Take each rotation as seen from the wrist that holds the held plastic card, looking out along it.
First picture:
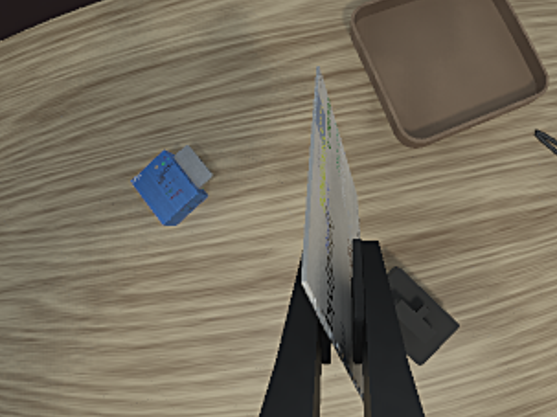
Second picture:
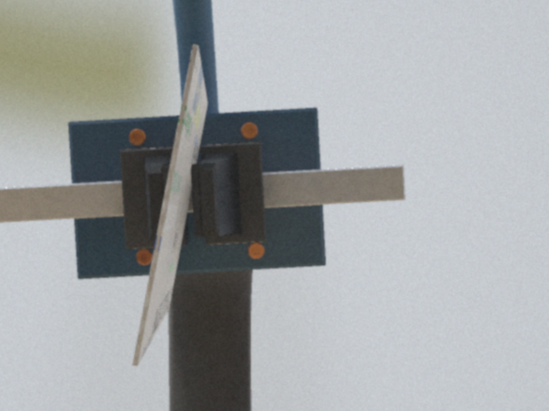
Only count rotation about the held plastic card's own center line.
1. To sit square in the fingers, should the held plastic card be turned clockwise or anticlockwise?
clockwise
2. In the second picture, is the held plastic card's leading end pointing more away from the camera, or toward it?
toward
